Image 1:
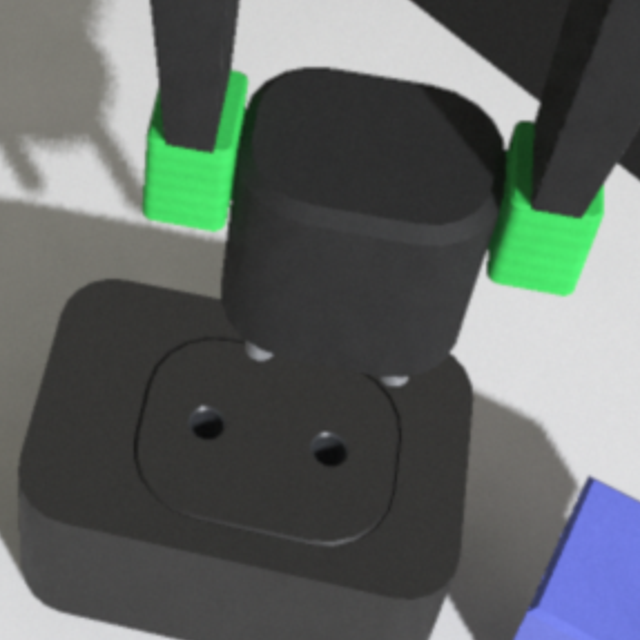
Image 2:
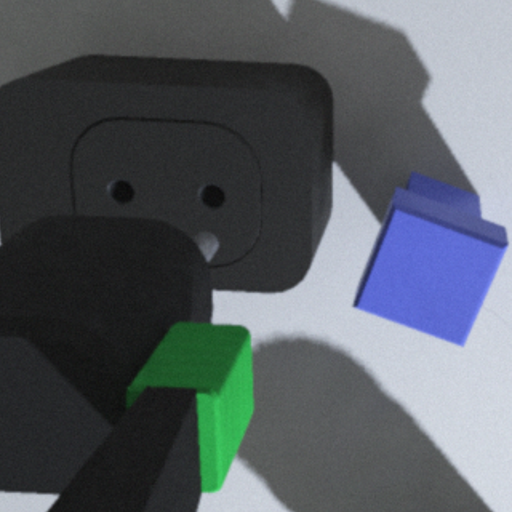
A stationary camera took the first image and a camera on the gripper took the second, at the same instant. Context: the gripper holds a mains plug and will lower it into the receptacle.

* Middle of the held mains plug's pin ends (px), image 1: x=325, y=361
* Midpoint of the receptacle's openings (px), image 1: x=268, y=436
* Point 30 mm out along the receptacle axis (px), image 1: x=287, y=329
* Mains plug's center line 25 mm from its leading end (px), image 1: x=347, y=264
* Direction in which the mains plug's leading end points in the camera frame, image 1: [0.00, 0.67, 0.74]
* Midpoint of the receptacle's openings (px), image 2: x=166, y=194
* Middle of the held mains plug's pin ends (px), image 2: x=154, y=239
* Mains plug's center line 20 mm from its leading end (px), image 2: x=108, y=292
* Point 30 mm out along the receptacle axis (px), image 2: x=106, y=251
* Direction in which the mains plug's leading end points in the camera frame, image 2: [0.04, -0.29, 0.96]
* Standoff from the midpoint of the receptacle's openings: 23.9 mm
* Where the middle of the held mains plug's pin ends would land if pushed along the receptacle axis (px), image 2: x=195, y=195
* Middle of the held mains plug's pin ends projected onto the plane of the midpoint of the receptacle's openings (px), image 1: x=307, y=444
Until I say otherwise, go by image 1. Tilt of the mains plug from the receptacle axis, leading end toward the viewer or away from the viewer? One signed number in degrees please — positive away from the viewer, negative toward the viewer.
1.5
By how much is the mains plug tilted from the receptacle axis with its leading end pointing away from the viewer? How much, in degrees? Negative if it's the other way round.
1.5
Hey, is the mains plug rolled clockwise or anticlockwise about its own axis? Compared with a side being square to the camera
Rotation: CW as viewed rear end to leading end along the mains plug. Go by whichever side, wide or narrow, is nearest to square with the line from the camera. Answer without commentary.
Anticlockwise
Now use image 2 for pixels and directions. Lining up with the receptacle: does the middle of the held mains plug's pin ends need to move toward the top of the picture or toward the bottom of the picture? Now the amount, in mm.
Up, 0.2 mm
